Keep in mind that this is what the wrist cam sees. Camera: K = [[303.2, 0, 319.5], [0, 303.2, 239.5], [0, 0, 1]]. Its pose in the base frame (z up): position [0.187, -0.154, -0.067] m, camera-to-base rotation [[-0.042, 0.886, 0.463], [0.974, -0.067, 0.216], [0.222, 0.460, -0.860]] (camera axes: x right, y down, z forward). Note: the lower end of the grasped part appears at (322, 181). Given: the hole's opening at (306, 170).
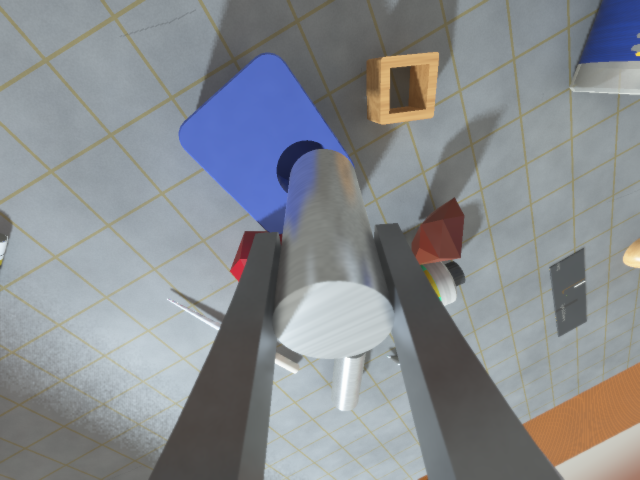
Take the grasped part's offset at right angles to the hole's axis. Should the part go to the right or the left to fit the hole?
It should go to the left.

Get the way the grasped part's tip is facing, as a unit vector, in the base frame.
[-0.17, 0.19, -0.97]

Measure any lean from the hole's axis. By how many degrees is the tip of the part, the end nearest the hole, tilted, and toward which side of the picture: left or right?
11° to the right

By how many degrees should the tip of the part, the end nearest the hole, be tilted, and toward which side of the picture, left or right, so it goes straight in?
11° to the left

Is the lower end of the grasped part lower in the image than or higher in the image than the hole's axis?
higher

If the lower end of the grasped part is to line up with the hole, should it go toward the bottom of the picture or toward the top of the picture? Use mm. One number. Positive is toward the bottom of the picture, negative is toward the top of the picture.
3.8

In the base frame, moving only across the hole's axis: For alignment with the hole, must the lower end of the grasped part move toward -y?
yes

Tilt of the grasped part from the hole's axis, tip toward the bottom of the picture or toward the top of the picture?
up

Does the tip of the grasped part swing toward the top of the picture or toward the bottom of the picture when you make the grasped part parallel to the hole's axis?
down

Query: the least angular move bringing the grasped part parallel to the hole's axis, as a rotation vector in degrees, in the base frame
[-11, -10, 0]

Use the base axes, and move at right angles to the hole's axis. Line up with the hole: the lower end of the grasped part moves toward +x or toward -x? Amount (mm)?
+x, 3.9 mm

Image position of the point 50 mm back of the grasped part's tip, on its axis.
(329, 267)

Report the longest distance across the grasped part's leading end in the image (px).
66 px

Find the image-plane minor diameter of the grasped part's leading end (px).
60 px

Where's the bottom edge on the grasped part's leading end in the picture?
(322, 209)

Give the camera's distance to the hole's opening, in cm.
15.0 cm

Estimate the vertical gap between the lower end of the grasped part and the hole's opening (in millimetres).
30.0 mm

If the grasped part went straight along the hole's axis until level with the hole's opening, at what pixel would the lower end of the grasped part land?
(308, 162)
